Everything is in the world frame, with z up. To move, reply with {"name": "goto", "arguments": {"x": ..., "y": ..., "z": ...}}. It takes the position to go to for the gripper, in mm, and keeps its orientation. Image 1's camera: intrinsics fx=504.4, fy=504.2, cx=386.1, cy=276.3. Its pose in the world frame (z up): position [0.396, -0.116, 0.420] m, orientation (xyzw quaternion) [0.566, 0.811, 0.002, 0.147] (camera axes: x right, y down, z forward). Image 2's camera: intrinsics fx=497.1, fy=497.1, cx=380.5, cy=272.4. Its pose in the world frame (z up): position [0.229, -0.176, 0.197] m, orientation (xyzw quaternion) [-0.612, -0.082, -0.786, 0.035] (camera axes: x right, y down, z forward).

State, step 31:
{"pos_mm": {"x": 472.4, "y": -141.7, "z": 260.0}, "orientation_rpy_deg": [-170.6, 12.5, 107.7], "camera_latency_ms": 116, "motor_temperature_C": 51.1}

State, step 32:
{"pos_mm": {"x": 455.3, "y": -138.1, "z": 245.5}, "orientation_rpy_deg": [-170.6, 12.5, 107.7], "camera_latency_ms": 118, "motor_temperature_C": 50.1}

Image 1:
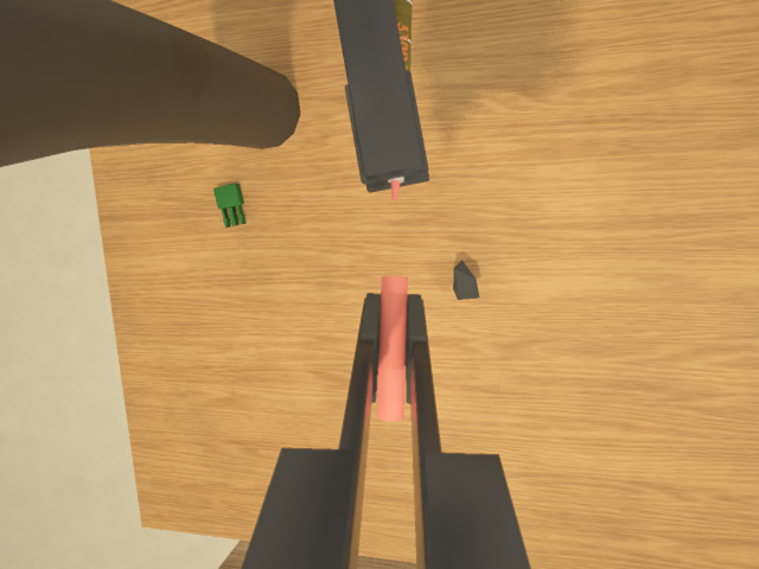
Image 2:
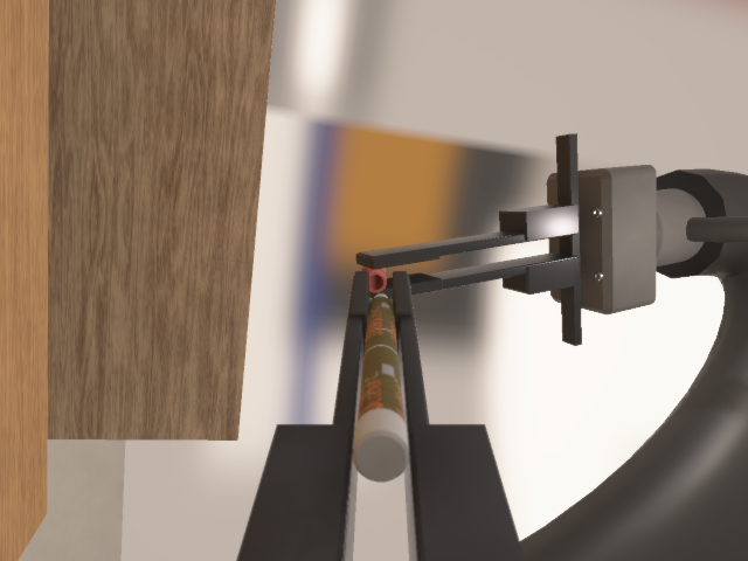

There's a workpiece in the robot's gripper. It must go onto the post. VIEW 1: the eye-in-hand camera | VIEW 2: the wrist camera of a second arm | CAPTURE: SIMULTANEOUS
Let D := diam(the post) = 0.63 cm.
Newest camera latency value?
118 ms
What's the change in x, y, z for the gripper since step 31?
{"x": -17.1, "y": 3.6, "z": -14.5}
